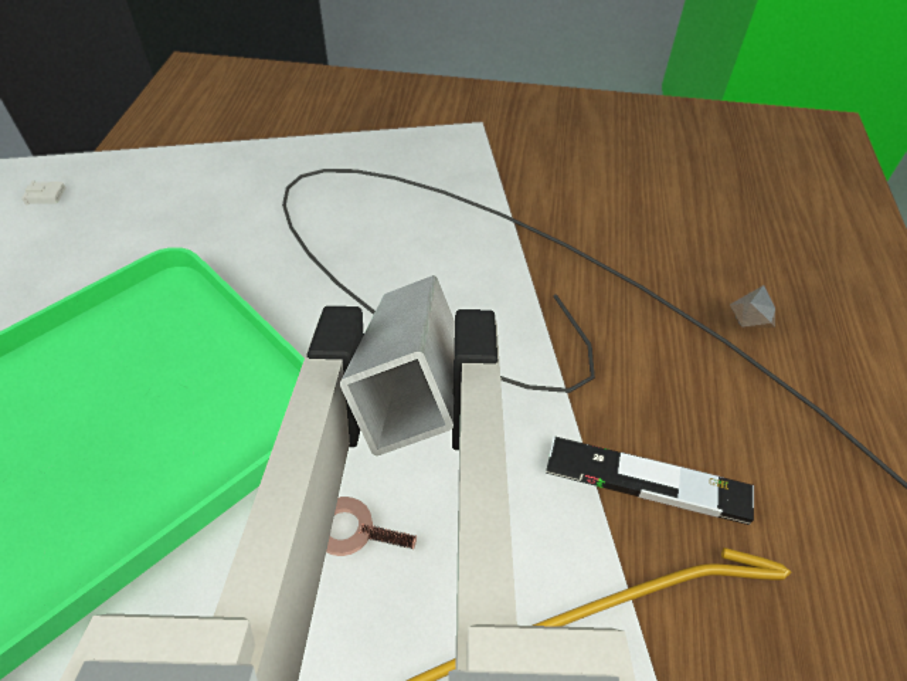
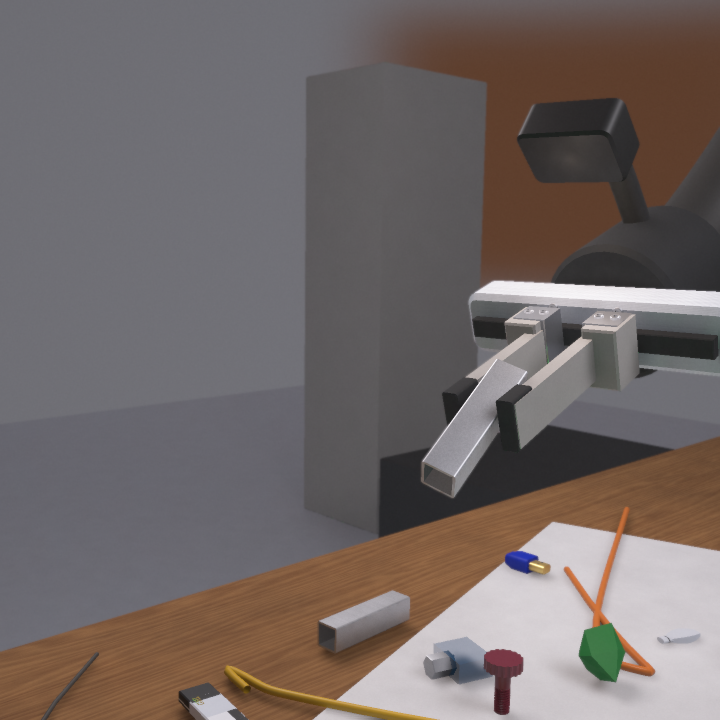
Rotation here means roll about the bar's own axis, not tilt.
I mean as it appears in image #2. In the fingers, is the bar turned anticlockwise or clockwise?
Clockwise
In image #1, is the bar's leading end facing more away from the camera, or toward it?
Away
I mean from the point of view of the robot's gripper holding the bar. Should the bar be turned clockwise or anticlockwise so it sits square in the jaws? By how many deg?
Clockwise, 23°
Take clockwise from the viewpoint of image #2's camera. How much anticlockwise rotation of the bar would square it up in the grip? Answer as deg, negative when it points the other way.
23
